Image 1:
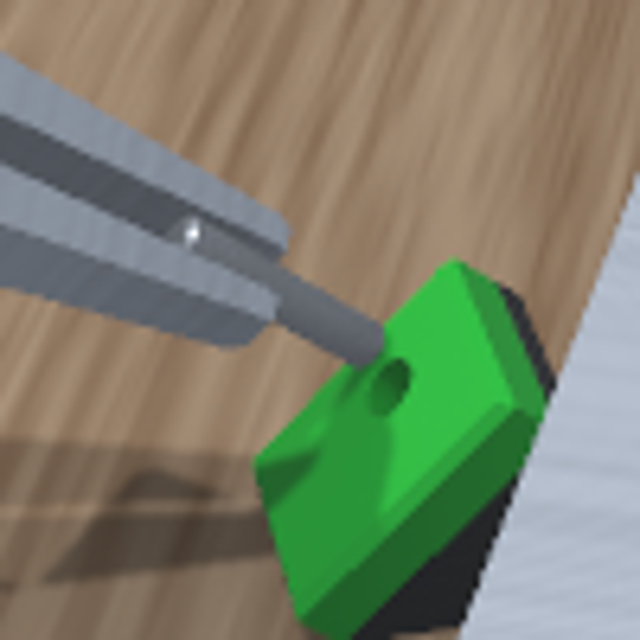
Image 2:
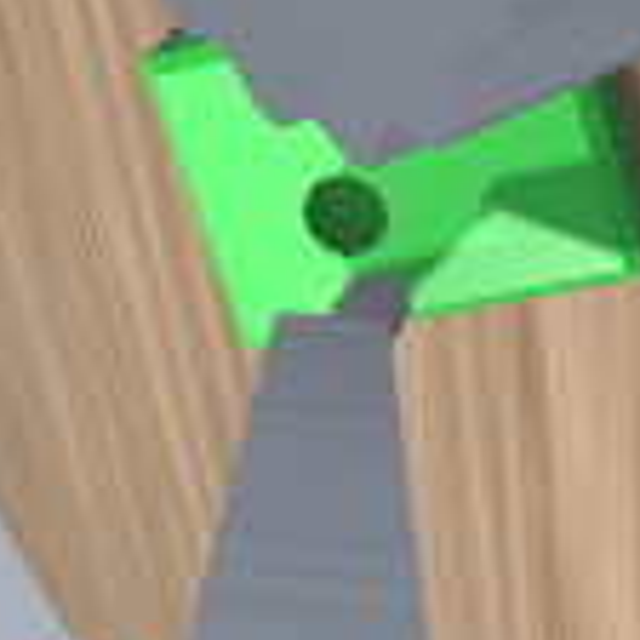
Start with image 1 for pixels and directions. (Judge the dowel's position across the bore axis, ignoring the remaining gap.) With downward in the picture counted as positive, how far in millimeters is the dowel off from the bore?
-3.0 mm
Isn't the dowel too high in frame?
Yes
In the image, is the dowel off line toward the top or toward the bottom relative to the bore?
Toward the top
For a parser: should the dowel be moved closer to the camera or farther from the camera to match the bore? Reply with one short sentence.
It should be moved closer to the camera.
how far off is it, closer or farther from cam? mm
farther, 7.3 mm
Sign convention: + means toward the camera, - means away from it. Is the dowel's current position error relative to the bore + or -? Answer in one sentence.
The error is -.
